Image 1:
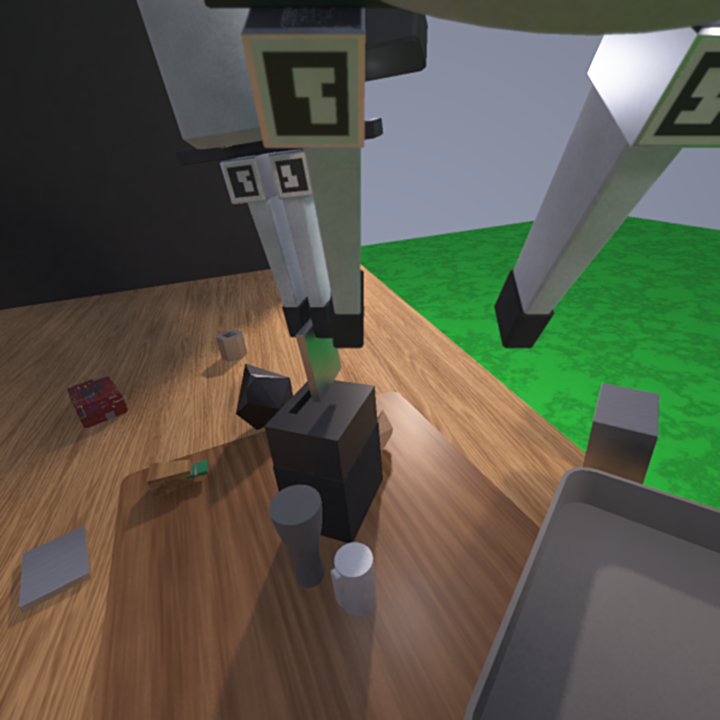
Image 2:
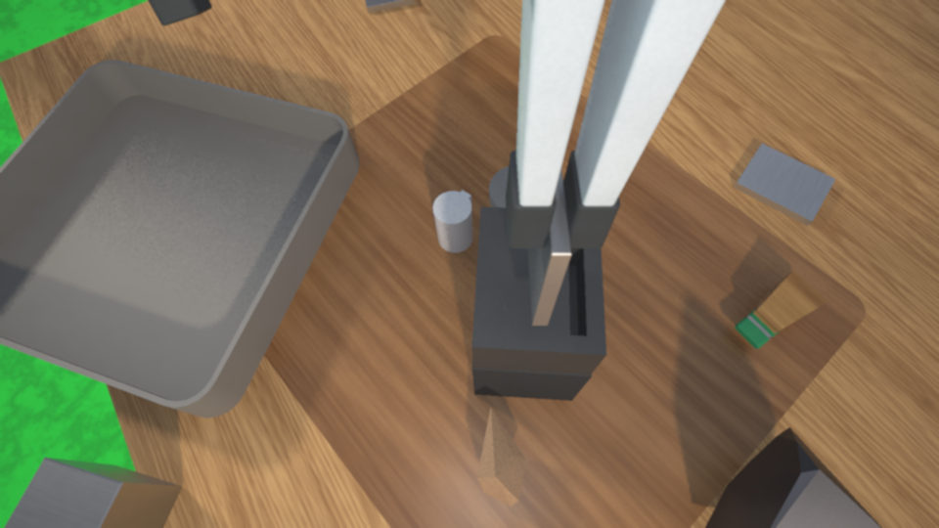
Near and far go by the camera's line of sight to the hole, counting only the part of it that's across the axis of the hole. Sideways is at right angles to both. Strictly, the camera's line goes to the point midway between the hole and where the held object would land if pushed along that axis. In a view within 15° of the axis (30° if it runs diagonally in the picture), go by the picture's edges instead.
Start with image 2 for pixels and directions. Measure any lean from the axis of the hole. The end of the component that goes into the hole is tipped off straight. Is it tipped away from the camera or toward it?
toward
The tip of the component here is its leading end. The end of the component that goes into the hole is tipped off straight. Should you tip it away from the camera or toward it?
away
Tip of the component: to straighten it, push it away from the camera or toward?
Away
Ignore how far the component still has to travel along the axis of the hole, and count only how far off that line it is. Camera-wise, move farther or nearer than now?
Farther
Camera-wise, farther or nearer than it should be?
Nearer
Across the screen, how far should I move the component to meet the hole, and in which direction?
13.7 mm to the right
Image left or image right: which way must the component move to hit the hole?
Image right
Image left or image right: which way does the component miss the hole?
Image left
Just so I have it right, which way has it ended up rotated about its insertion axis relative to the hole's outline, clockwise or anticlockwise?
Anticlockwise
